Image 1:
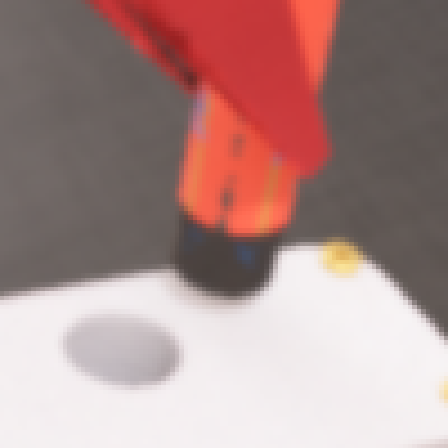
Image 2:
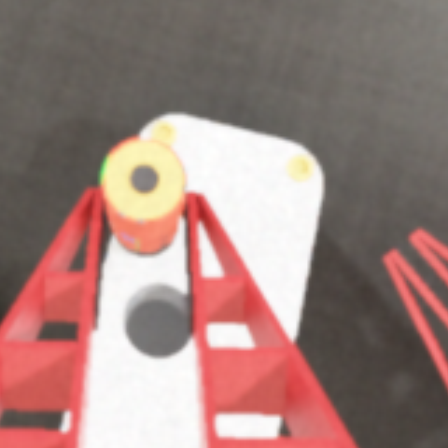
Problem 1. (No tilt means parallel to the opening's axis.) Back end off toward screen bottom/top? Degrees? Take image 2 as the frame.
Toward screen bottom, 2°

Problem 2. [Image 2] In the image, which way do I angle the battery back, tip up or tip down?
Tip down

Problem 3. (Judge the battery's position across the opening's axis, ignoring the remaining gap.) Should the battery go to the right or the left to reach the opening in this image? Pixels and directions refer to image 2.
The right

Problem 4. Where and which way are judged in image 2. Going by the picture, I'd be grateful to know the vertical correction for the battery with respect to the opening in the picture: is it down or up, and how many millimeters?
Down, 19 mm

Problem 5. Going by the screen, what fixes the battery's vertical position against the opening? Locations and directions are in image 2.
Bring it lower
